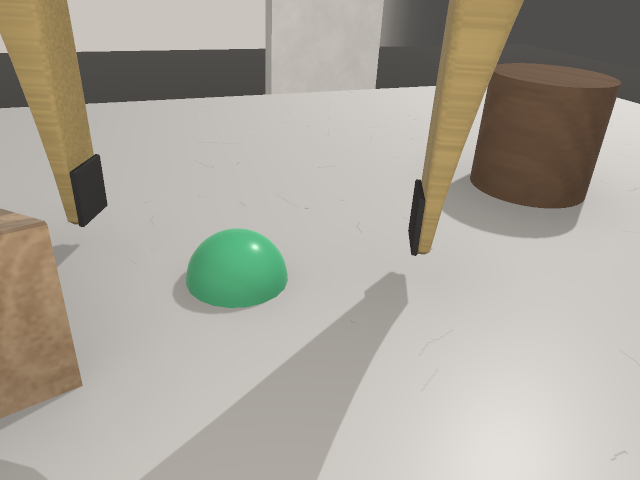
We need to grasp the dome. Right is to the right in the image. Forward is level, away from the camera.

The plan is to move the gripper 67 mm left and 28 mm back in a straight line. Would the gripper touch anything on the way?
Yes.
